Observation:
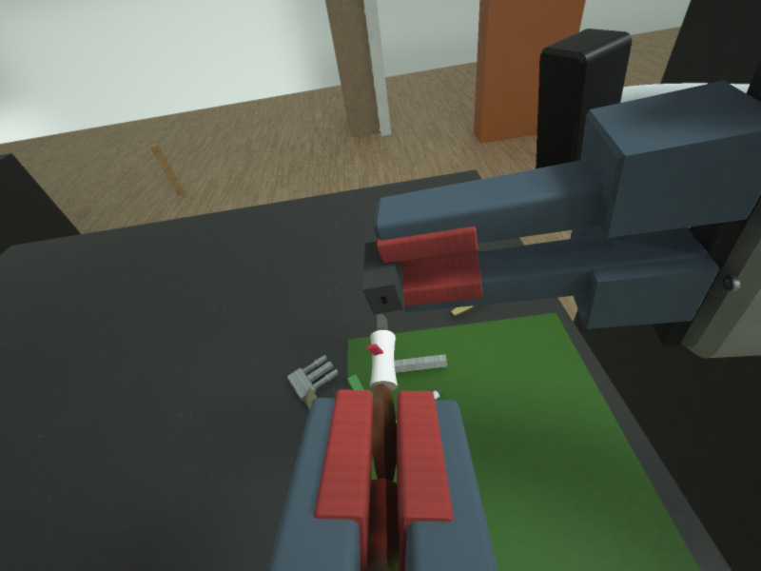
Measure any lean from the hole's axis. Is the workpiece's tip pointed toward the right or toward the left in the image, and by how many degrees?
Toward the left, 2°
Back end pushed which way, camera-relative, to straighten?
Toward the camera.
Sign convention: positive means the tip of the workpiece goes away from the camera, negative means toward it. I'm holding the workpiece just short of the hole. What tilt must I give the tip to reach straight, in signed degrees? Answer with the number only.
5
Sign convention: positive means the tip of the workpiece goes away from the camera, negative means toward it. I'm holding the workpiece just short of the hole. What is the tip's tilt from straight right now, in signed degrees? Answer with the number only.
-5
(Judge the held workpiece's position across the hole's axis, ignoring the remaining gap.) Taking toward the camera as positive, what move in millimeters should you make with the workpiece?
-1.2 mm
